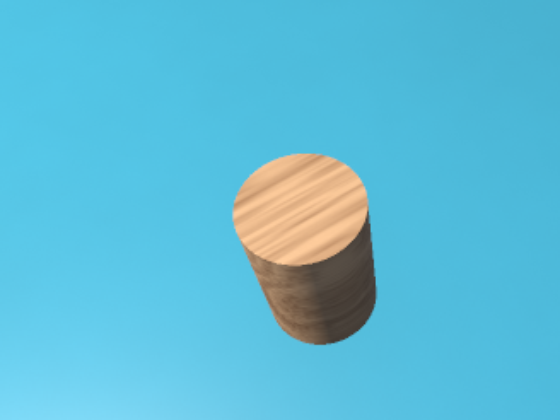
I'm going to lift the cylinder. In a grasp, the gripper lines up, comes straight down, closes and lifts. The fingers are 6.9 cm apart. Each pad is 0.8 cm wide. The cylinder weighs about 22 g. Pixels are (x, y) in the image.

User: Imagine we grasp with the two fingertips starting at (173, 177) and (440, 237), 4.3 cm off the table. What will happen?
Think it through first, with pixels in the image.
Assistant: Way in: clear.
The fingers overlap it by 0.4 cm from their tips.
Width at the pads: 3.1 cm
Once gripped, the pads press on it head-on.
Weight: about 22 g
Center of mass: (313, 255), 0.3 cm horizontally from the middle of where it's gripped
The pads can hold that.
Answer: It's held firmly, and lifts cleanly.
